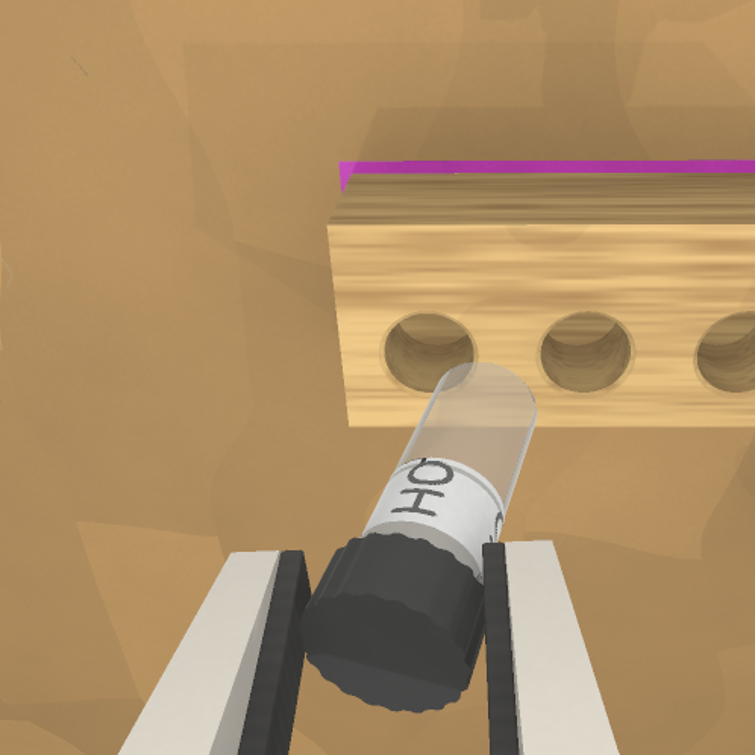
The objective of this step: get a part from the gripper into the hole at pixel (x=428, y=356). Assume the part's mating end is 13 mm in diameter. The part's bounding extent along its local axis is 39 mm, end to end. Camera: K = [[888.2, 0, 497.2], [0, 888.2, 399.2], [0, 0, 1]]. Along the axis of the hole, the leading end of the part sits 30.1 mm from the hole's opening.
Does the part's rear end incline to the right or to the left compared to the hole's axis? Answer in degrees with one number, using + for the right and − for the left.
-12.2
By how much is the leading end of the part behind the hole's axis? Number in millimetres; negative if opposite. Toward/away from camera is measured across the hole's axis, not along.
-11
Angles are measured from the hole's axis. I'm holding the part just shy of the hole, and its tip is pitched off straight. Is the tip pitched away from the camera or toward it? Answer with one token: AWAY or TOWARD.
TOWARD
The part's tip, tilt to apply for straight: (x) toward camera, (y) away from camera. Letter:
y
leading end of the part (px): (487, 401)
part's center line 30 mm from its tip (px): (414, 579)
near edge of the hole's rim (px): (432, 316)
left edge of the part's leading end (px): (442, 391)
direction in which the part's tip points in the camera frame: [0.23, -0.58, 0.78]
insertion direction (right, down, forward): [0.01, -0.52, 0.85]
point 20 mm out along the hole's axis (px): (418, 425)
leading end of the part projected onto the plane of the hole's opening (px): (491, 298)
